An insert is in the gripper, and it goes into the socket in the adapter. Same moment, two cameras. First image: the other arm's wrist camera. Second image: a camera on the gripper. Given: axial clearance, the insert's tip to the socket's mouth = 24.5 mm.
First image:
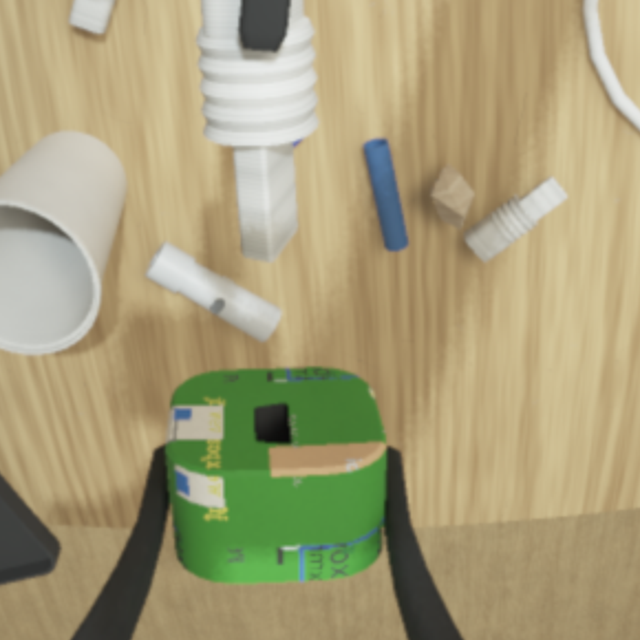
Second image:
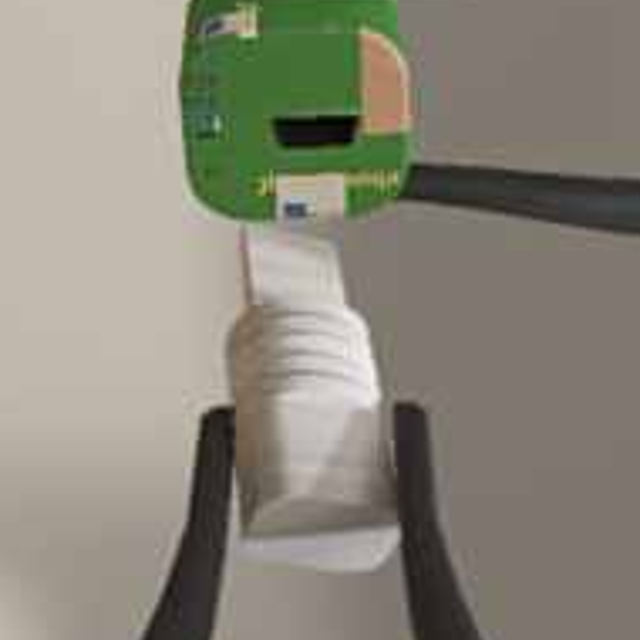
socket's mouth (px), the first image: [272, 423]
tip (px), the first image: [269, 244]
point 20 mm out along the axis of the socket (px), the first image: [269, 289]
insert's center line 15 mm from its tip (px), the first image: [261, 134]
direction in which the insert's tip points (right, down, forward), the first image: [0.05, 0.96, 0.26]
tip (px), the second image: [282, 248]
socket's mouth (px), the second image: [315, 132]
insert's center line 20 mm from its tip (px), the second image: [300, 372]
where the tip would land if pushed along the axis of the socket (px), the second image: [281, 131]
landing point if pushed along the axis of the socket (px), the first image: [273, 407]

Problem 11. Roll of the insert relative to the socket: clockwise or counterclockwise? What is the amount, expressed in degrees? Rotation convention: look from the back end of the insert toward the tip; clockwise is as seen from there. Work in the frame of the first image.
21° clockwise

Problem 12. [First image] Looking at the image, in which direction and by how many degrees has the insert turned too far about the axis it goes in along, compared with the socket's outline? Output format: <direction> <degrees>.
clockwise 21

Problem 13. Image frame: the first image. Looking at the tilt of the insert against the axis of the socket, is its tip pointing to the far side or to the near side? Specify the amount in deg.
4° to the far side

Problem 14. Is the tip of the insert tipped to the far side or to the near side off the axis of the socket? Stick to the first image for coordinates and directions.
far side

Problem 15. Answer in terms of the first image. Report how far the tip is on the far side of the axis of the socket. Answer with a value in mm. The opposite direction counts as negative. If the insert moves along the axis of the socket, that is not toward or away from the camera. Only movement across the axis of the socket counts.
4.4

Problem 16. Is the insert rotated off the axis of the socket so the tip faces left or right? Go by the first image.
right

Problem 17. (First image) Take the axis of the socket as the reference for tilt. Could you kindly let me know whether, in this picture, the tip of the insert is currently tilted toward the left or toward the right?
The tip is tilted toward the right.

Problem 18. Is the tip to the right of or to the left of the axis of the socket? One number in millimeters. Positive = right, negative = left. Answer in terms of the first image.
0.2

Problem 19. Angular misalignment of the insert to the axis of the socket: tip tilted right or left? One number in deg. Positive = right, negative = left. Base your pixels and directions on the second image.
-4

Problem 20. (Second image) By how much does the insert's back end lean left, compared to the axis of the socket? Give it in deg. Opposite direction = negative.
-4

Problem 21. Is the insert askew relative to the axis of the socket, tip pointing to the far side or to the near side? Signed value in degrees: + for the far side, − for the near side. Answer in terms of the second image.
-3
